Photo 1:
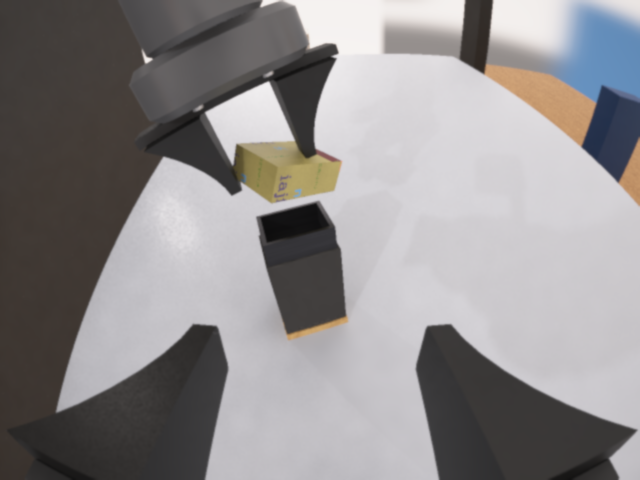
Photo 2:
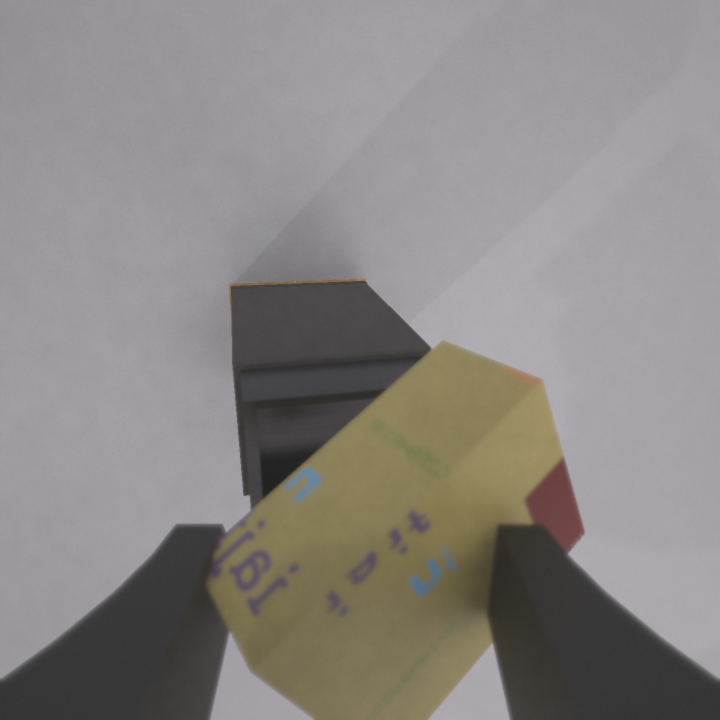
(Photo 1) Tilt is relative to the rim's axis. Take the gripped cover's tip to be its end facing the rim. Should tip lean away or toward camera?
away

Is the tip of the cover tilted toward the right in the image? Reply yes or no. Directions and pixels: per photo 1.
no

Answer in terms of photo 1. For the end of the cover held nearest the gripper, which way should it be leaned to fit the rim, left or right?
left

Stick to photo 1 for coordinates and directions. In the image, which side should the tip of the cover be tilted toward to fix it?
Right

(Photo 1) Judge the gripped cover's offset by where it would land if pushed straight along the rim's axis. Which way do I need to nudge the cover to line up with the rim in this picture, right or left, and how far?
Right, 1.2 mm

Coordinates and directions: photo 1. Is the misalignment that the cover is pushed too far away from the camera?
Yes

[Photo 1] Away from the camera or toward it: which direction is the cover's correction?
Toward the camera.

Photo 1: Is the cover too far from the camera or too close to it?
Too far from the camera, by 5.3 mm.

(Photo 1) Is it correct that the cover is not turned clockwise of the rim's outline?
Yes

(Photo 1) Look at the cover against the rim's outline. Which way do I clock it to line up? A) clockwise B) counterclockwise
A

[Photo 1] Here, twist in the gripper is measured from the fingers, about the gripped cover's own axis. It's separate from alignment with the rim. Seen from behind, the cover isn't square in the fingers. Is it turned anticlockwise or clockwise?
anticlockwise

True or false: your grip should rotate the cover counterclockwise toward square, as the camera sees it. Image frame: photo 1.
False

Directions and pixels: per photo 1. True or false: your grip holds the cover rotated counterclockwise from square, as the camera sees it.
True
